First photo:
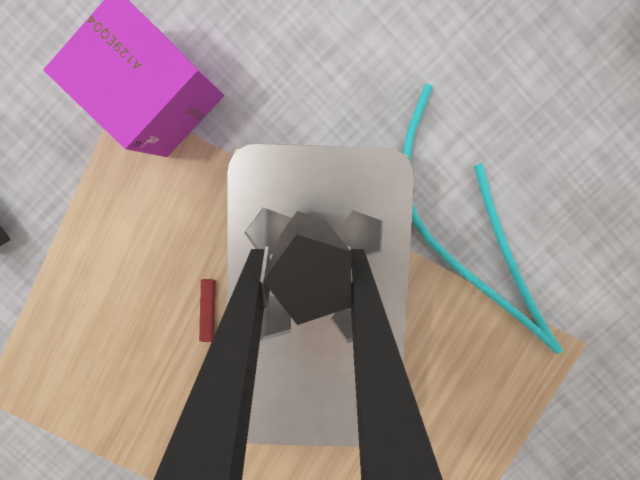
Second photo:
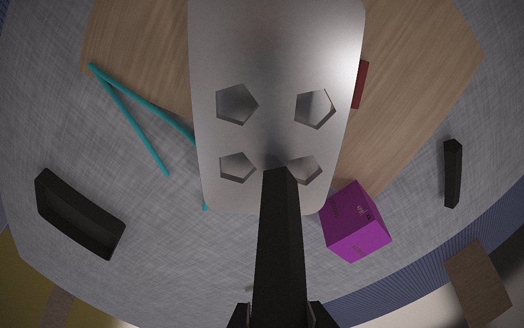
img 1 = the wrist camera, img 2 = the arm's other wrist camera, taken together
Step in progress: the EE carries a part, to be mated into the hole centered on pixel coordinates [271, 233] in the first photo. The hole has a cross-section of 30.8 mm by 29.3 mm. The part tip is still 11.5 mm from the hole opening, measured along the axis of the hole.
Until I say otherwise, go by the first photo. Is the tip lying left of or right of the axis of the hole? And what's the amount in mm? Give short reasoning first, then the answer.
Tip at (305, 234), hole at (271, 233)
Gap along the axis ≈ 11.5 mm
Pushed straight in, it lands at (305, 232)
Its miss has a component of 34.8 px right
Scale that way ≈ 1.67 px/mm
Offset = 34.8 / 1.67 = 20.8 mm
=> right, 20.8 mm
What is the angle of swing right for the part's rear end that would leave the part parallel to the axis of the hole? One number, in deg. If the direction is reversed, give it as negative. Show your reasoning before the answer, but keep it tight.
Tip at (305, 234)
50 mm back along its center line: (306, 246)
If it were straight, that would be at (300, 246)
The difference has a component of 6.4 px right
At about 2.21 px/mm, that's 6.4 / 2.21 = 2.9 mm
Its rear end leans asin(2.9 / 50) = 3° that way, so its tip points left
=> -3
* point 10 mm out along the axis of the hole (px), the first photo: (268, 235)
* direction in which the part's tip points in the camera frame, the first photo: [-0.06, -0.13, 0.99]
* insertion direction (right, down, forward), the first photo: [0.00, -0.13, 0.99]
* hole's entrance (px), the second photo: (303, 170)
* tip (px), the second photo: (278, 180)
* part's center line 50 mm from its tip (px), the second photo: (278, 234)
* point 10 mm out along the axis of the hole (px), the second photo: (305, 178)
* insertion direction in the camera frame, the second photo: [0.00, -0.58, 0.81]
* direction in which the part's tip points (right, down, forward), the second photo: [0.06, -0.58, 0.81]
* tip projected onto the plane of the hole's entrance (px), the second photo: (277, 171)
